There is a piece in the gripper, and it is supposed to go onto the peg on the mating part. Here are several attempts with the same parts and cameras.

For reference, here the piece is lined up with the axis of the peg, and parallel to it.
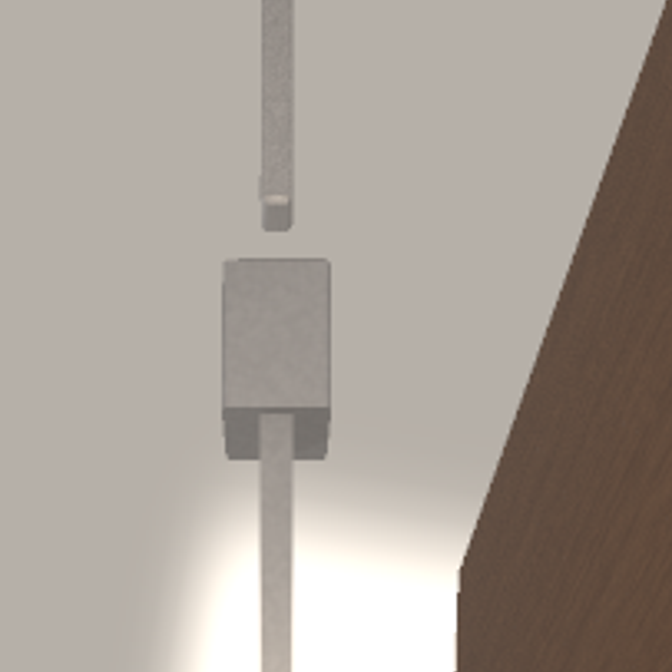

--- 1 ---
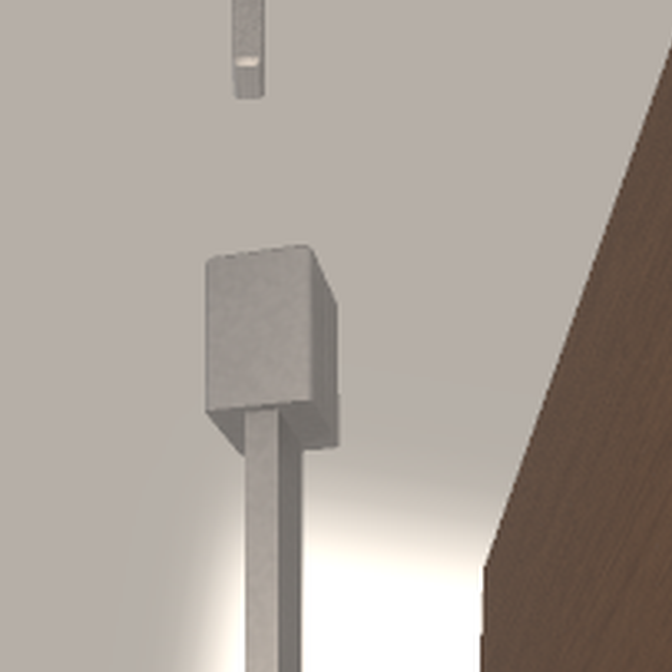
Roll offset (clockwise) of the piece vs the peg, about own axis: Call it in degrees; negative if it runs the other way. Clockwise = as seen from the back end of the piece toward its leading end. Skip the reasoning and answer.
-13
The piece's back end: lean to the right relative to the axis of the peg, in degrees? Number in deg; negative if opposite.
0
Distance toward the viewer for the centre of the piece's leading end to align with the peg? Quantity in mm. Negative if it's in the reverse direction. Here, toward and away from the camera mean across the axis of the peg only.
0
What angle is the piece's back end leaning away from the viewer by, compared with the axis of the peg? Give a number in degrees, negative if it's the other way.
3
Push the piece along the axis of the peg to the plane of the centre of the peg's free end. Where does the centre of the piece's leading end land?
(274, 83)

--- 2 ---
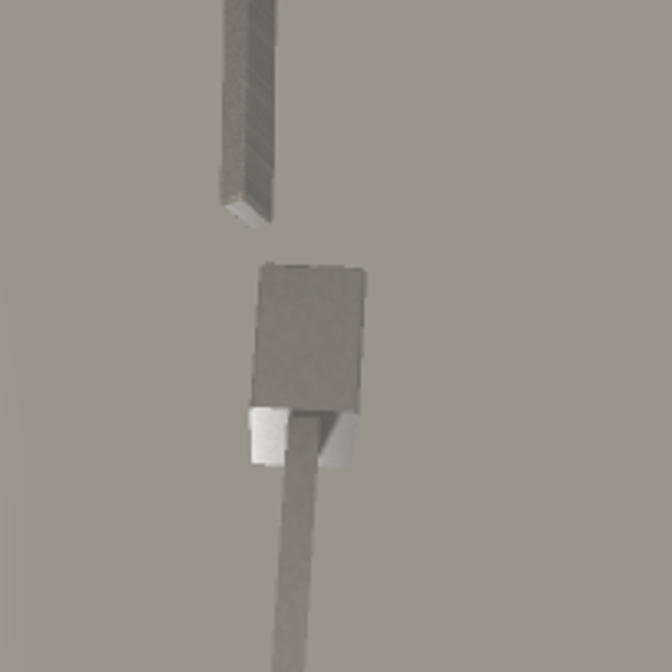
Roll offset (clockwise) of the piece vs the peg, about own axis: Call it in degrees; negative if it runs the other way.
32
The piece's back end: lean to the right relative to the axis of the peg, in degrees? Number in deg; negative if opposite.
-3
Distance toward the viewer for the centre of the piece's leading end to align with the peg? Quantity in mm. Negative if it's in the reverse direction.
-2
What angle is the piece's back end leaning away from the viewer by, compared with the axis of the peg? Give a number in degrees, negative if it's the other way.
-1
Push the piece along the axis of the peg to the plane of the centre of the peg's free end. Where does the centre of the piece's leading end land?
(312, 200)

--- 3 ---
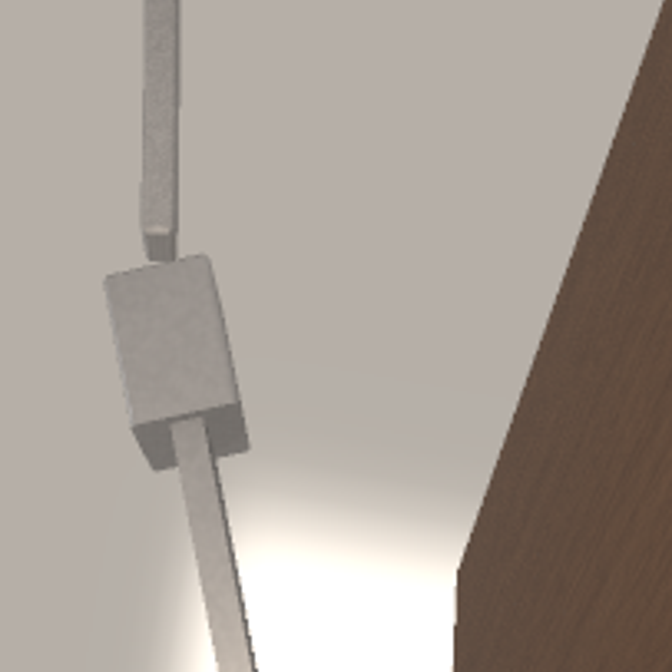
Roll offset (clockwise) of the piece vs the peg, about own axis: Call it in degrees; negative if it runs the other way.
-4
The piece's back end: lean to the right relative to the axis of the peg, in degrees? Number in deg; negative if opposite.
11
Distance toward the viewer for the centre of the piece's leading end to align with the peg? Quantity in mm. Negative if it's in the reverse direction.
1
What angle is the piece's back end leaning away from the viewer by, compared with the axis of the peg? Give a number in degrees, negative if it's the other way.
1
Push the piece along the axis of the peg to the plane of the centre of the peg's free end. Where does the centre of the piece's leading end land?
(165, 256)

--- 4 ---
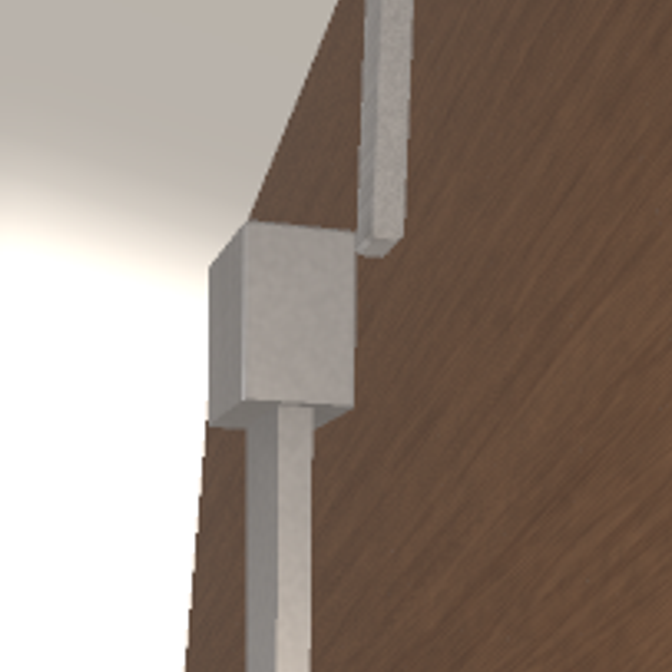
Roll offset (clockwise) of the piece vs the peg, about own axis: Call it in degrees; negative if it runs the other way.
5
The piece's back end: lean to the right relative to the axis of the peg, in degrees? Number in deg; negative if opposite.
2
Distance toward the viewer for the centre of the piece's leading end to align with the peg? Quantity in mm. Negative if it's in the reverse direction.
-4
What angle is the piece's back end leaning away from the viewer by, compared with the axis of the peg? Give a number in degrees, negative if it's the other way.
1
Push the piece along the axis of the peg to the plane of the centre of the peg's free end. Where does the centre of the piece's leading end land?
(280, 227)
